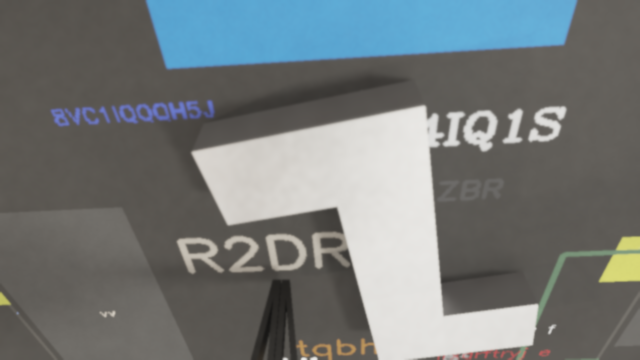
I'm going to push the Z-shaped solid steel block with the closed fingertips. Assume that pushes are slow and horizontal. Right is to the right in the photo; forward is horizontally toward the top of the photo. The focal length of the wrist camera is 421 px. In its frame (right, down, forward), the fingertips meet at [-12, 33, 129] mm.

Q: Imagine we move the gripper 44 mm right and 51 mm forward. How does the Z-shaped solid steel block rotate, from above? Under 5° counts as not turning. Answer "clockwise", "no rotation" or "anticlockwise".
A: clockwise
